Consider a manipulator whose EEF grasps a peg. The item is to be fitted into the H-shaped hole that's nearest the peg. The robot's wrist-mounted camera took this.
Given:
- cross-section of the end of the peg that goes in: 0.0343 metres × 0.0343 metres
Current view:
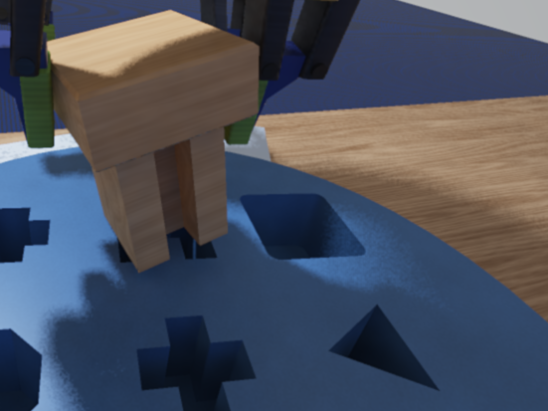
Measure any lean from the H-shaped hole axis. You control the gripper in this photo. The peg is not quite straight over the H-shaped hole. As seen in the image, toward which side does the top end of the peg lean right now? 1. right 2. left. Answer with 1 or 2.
2

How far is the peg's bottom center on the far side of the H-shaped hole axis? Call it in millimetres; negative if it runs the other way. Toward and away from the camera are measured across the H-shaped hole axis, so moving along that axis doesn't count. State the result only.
-3

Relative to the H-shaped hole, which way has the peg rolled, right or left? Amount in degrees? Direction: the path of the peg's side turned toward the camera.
17° right

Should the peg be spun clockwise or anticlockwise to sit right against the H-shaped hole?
clockwise

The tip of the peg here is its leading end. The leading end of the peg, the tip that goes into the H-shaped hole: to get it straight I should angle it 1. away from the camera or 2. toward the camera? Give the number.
2

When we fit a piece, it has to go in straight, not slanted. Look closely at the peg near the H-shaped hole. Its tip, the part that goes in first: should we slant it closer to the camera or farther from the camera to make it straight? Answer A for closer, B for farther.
A

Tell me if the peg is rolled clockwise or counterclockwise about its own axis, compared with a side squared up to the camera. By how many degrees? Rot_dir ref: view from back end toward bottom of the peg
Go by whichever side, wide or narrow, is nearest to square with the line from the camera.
20° counterclockwise

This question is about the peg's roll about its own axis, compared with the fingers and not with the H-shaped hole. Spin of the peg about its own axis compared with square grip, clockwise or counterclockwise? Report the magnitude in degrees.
15° counterclockwise
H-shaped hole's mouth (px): (161, 227)
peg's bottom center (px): (162, 223)
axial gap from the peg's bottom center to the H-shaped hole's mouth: 5 mm
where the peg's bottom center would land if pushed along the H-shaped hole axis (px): (161, 233)
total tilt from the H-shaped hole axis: 12°
